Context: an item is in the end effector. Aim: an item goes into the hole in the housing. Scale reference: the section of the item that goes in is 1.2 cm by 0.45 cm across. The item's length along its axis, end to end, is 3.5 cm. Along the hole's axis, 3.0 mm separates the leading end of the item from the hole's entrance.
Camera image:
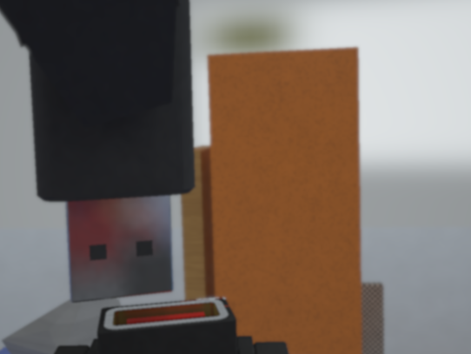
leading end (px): x=122, y=291
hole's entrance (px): x=166, y=313
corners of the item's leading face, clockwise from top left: x=71, y=291, x=168, y=281, x=174, y=292, x=70, y=303
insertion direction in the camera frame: [0.03, 1.00, 0.07]
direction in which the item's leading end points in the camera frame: [0.02, 1.00, 0.09]
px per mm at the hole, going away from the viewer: 3.0
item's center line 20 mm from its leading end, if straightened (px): x=114, y=126
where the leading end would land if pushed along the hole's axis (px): x=123, y=315
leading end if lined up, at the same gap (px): x=165, y=289

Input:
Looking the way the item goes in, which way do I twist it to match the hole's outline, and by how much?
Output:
Clockwise, 5°

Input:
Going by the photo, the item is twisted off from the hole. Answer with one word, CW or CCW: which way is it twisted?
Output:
CCW

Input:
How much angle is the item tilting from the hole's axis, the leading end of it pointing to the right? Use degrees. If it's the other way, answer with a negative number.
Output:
0

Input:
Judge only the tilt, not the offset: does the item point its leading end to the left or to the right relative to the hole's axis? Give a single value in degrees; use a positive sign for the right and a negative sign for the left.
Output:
0
